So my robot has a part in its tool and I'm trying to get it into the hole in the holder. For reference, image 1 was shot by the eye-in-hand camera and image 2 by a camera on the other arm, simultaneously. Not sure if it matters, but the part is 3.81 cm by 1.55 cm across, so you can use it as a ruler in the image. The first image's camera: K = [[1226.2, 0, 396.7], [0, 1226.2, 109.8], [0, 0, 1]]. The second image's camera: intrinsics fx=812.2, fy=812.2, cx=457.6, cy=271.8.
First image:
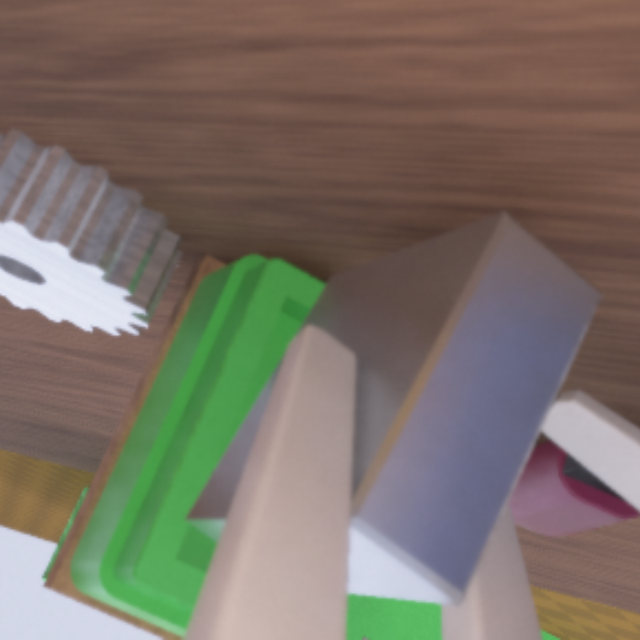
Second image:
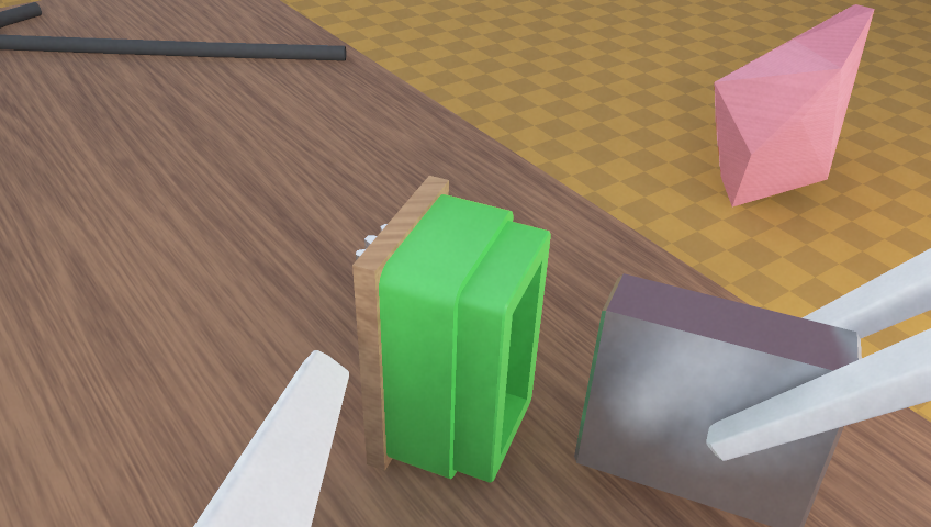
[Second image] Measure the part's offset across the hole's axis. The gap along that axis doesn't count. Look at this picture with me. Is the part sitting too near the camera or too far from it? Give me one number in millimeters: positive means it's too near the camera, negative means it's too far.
-3 mm
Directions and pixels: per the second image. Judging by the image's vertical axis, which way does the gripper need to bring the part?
Down
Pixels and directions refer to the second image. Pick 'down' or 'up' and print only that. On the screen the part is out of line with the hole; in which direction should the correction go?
down
